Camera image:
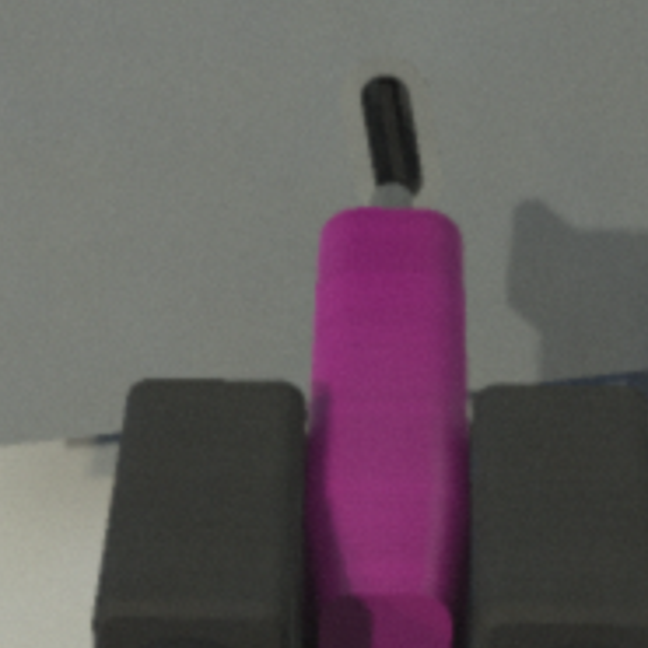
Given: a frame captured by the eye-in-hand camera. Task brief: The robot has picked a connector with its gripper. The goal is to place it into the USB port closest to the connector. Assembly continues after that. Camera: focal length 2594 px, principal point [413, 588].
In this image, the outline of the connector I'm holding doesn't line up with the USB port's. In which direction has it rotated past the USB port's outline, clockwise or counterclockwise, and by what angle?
Clockwise, 9°.
